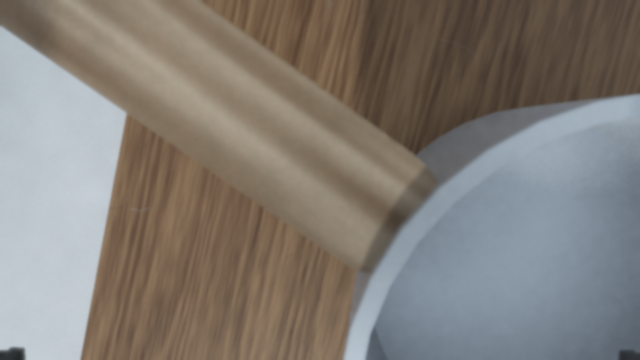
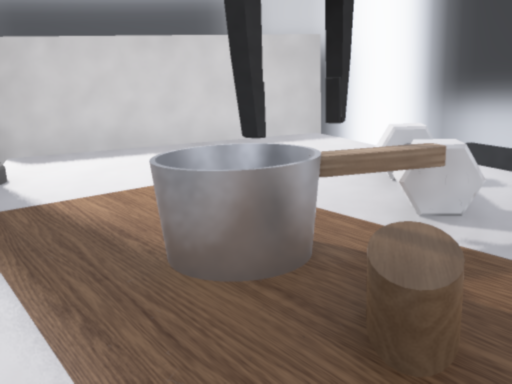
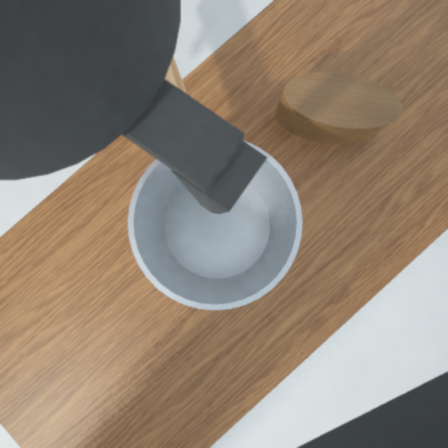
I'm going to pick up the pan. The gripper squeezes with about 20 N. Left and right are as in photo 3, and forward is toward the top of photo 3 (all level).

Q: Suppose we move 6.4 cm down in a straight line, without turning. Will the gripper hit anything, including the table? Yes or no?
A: No
